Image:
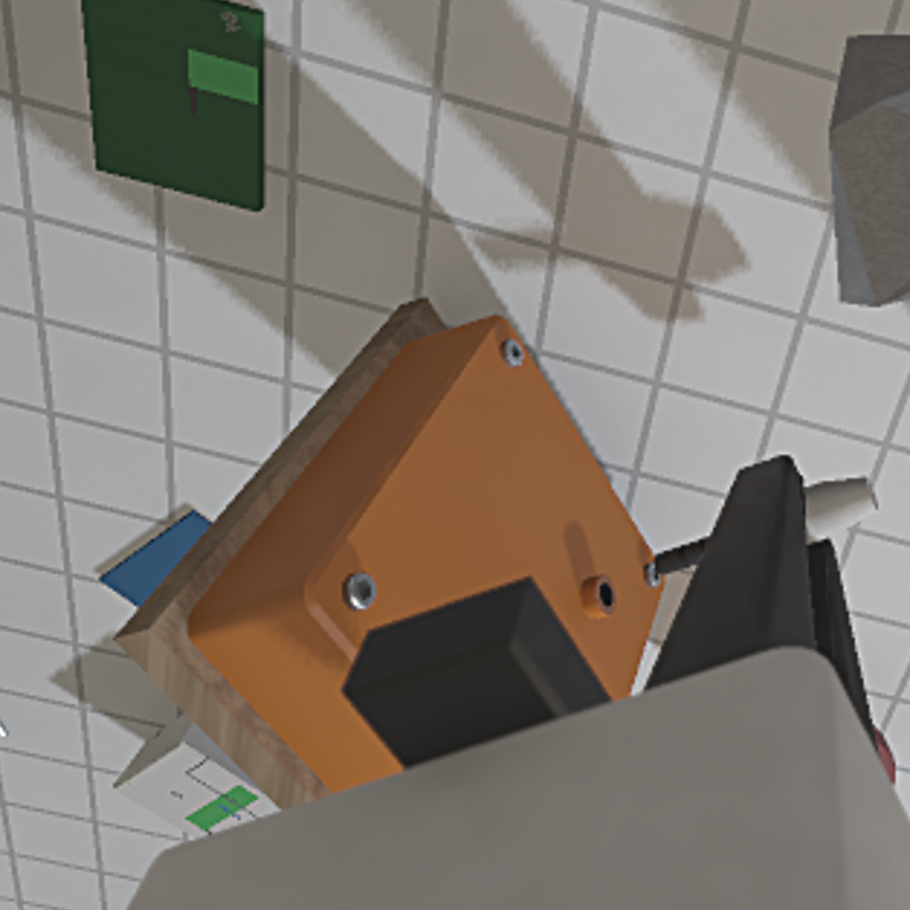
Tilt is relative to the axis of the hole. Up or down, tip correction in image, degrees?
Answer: Up 3.9°

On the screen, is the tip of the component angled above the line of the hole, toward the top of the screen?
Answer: No

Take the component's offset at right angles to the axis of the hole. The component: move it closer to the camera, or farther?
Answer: Closer

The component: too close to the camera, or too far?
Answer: Too far

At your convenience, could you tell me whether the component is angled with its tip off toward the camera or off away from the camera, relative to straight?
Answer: Toward

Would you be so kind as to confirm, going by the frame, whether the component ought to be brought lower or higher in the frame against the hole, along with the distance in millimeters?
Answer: Lower, 2 mm
